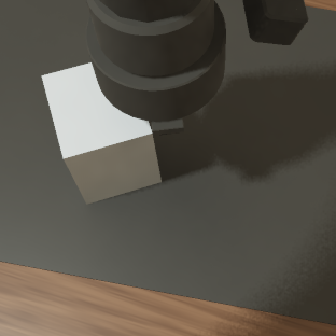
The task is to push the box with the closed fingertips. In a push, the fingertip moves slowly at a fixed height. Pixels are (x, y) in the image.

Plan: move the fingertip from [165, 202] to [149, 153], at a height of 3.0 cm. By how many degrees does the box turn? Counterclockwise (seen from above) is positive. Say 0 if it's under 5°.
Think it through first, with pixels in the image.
In the image, it goes mostly up.
The center of mass is at [105, 132]. Projected to the push's height, it's at [107, 138].
The push's line passes right of the center of mass.
Pushing up, right of the center of mass, turns it counterclockwise.
Answer: 31
